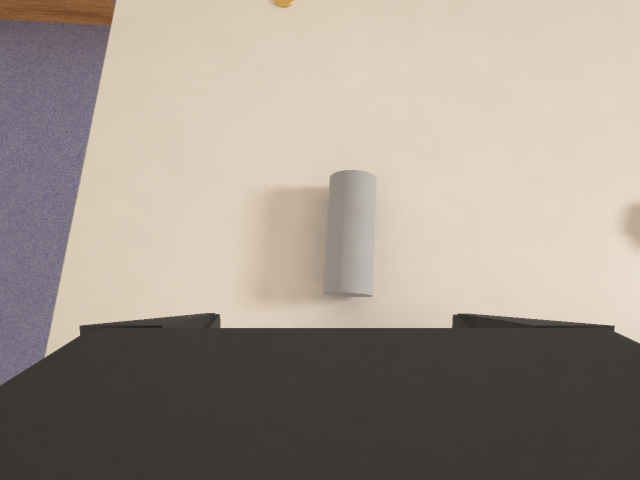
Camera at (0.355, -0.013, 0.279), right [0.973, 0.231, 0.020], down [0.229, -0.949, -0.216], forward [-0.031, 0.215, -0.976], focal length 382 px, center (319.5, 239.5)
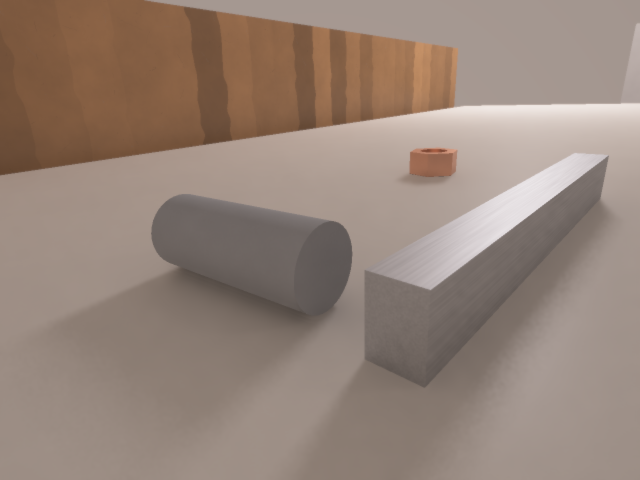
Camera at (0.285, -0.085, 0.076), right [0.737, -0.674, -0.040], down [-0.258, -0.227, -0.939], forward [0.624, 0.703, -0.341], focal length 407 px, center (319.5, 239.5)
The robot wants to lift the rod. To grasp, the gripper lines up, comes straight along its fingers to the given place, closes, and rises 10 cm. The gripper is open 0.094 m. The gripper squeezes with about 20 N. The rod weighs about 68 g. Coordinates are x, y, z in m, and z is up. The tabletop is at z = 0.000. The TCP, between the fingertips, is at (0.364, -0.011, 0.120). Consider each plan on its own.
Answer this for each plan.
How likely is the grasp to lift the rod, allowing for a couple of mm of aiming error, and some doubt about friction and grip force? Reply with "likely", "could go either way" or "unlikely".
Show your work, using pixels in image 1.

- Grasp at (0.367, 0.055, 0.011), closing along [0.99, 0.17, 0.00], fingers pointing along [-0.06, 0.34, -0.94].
Open fingertips: (285, 230) and (415, 239)
Their height above the table: 0.011 m
Way in: clear.
The fingers overlap it by 0.027 m from their tips.
Width at the pads: 0.033 m
Once gripped, the pads press on it head-on.
Weight: about 68 g
Center of mass: (350, 235)
The pads can hold that.
Answer: likely

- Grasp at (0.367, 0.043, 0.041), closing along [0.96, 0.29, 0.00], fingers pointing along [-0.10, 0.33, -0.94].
Open fingertips: (278, 247) and (425, 238)
Their height above the table: 0.041 m
Way in: clear.
Between the pads: nothing. They close 0.006 m short of it.
Answer: unlikely

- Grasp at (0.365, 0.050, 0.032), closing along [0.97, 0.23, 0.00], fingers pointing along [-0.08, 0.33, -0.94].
Open fingertips: (278, 233) and (420, 234)
Their height above the table: 0.032 m
Way in: clear.
The fingers overlap it by 0.004 m from their tips.
They meet a corner or a slope.
That's too steep for friction to hold.
Answer: unlikely

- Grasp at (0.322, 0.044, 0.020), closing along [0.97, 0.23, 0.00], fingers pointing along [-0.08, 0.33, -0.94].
Open fingertips: (218, 231) and (353, 232)
Their height above the table: 0.020 m
Way in: a finger hits the rod at (356, 242).
Answer: unlikely

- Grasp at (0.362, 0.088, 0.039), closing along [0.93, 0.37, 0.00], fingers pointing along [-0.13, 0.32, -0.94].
Open fingertips: (288, 186) and (427, 167)
Their height above the table: 0.039 m
Way in: clear.
Between the pads: nothing. They close 0.004 m short of it.
Answer: unlikely
